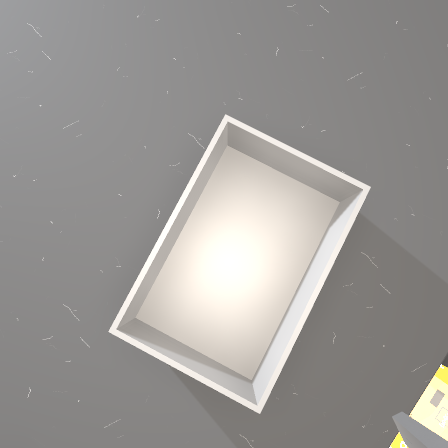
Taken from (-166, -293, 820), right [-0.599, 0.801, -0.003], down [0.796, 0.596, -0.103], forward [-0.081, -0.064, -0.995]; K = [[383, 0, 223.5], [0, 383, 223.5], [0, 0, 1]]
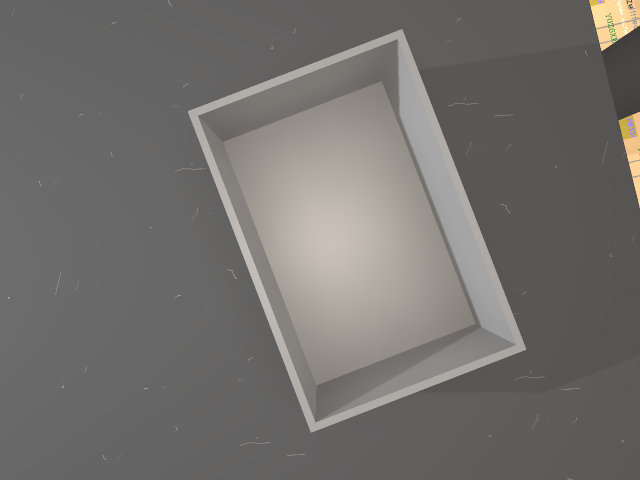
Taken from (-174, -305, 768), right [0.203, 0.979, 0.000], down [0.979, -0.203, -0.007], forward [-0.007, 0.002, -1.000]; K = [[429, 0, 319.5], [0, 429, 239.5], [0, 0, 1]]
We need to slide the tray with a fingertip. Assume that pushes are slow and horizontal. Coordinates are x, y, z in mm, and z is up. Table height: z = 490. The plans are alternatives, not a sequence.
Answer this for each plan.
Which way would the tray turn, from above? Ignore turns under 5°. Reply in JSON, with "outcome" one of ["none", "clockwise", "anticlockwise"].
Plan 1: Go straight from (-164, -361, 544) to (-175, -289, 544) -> {"outcome": "none"}
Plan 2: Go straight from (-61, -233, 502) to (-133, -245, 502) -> {"outcome": "anticlockwise"}
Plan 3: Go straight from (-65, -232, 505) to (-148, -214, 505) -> {"outcome": "anticlockwise"}
